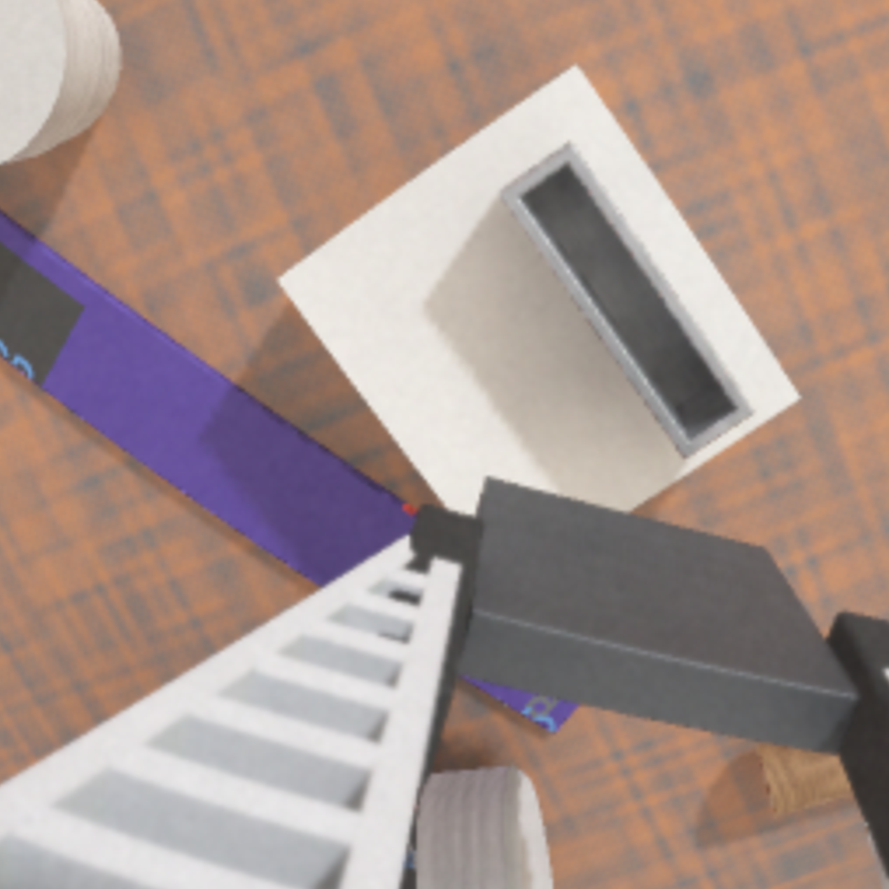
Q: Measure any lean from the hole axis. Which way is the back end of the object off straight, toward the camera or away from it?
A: Toward the camera, by 2°.
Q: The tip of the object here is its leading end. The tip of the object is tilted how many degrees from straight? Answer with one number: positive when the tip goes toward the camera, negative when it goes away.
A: -2°
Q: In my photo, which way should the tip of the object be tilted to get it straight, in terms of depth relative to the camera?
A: Toward the camera
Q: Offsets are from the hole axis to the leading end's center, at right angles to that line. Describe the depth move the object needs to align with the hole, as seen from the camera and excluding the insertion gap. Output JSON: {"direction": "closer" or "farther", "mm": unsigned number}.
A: {"direction": "closer", "mm": 27}
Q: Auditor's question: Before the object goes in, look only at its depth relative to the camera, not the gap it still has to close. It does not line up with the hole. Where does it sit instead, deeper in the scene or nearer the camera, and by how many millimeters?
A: Deeper in the scene, 27 mm
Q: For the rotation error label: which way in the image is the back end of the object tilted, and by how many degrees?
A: Right, 3°
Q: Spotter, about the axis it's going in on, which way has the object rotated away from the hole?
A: Counterclockwise
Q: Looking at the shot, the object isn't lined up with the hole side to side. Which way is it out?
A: Left
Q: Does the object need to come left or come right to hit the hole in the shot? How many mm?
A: Right, 8 mm
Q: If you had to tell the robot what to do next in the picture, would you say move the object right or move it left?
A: I'd say move it right.
